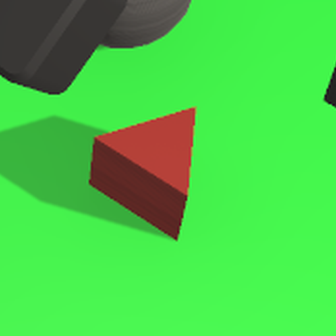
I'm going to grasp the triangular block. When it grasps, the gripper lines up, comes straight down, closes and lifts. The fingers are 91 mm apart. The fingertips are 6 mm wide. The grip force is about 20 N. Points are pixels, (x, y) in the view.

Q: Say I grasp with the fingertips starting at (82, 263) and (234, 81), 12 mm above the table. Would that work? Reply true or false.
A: true
